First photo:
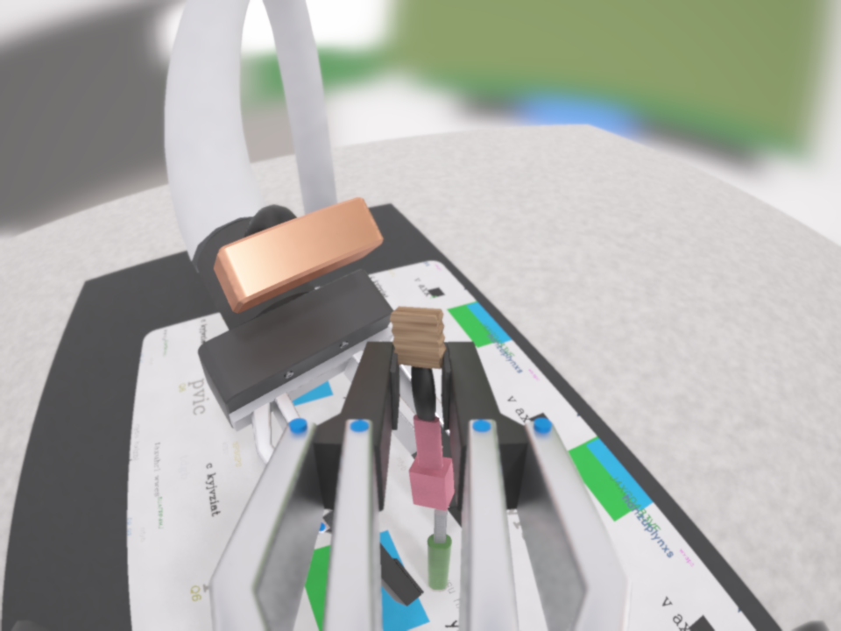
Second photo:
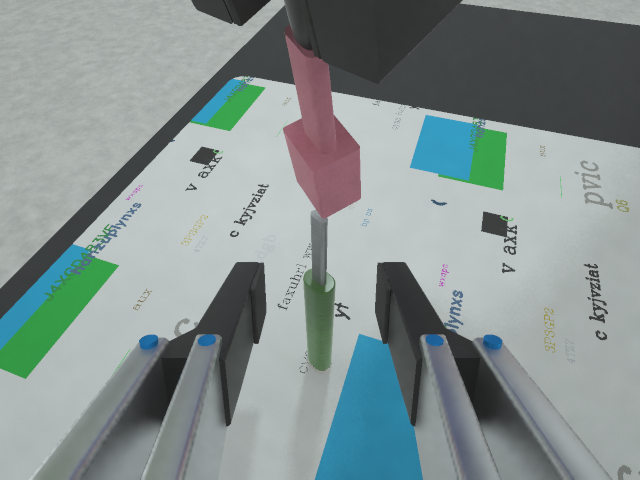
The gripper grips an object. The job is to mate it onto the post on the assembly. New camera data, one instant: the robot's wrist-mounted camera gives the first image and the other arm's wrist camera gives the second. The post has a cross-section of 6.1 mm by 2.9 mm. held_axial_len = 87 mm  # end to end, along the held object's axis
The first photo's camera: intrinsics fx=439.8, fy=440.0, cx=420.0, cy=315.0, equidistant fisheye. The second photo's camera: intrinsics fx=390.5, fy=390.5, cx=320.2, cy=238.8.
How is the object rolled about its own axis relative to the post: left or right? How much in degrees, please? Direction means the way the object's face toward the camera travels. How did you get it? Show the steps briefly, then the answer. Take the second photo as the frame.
Across its bottom, its midline runs from [308, 199] to [347, 178]
Matched to the post, that would run from [312, 203] to [343, 175]
So it's rolled about 16° left
Answer: Left, 16 deg

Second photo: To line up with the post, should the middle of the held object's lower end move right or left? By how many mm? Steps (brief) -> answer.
Bottom at [328, 189], post at [319, 216]
Gap along the axis ≈ 12.9 mm
Pushed straight on, it lands at [327, 221]
Its miss has a component of 8.5 px right
Scale that way ≈ 3.42 px/mm
Offset = 8.5 / 3.42 = 2.5 mm
Answer: Left, 2.5 mm

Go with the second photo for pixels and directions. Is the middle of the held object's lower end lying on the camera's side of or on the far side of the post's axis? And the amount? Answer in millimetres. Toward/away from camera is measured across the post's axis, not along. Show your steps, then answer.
The second photo: bottom at [328, 189], post at [319, 216]
The first photo: bottom at [433, 498], post at [440, 511]
Let g be the gap along the axis, d the offset away from the second photo's camera, and s the offset to the right in the second photo
s ≈ 2.5 mm
In the second photo it looks 7.2 mm out along the axis: 0.68 g + 0.73 d - 0.01 s = 7.2
In the first photo it looks 5.7 mm out along the axis: 0.46 g - 0.63 d - 0.62 s = 5.7
Solving: g = 12.9 mm, d = -2.1 mm
Answer: Camera's side, 2.1 mm

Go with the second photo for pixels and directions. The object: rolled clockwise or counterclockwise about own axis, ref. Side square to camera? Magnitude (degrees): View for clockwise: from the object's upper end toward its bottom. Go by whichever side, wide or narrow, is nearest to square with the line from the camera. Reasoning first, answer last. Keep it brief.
Across its bottom, its midline runs from [308, 199] to [347, 178]
Square to the camera, that would run from [306, 192] to [350, 185]
So it's rolled about 23° counterclockwise
Answer: Counterclockwise, 23 deg

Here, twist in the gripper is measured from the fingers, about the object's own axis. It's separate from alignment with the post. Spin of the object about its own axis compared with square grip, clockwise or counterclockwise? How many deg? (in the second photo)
Clockwise, 20 deg

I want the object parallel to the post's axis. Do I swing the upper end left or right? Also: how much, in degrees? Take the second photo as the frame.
Right, 6 deg

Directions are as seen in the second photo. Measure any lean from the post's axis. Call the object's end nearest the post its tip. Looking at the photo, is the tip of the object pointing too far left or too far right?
It's pointing too far right.

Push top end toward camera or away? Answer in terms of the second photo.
away

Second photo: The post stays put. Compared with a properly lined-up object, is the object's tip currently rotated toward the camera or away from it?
The tip is rotated 12° away from the camera.
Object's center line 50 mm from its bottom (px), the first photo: [425, 404]
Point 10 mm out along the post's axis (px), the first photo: [441, 501]
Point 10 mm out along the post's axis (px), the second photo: [319, 191]
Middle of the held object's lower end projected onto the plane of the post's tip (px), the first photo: [433, 511]
